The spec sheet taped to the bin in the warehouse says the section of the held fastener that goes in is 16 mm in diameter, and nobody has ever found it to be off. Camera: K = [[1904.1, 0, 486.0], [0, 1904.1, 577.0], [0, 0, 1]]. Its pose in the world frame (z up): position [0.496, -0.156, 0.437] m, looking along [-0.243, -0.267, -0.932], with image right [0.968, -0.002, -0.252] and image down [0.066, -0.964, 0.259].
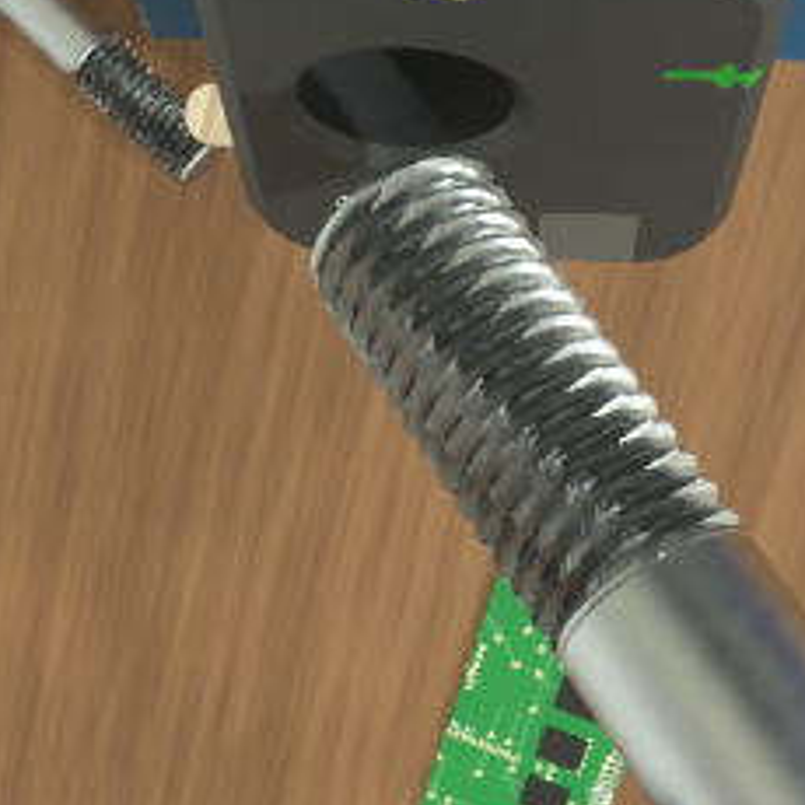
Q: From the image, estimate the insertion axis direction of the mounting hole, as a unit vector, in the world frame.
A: [-0.10, 0.87, -0.49]
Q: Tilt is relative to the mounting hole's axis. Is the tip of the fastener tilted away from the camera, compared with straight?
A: Yes
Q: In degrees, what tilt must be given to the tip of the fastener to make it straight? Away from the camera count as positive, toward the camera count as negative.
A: -15°
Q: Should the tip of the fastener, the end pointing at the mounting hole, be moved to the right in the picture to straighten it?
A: Yes
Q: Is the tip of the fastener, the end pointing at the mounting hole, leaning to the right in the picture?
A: No
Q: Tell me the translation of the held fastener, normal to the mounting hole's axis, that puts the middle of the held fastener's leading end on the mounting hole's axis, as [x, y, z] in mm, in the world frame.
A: [0.2, 0.1, 0.1]
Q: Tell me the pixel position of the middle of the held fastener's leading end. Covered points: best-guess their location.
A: (399, 228)
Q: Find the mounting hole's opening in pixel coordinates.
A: (405, 113)
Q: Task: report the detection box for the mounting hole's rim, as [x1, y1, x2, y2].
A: [295, 57, 513, 163]
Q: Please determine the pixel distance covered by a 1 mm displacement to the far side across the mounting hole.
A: 6.3
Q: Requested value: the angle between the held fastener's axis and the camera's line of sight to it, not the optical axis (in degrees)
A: 57 deg
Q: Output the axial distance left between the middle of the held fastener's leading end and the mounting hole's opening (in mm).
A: 9.4 mm
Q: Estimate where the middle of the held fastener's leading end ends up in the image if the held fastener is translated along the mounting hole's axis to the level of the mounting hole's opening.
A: (403, 114)
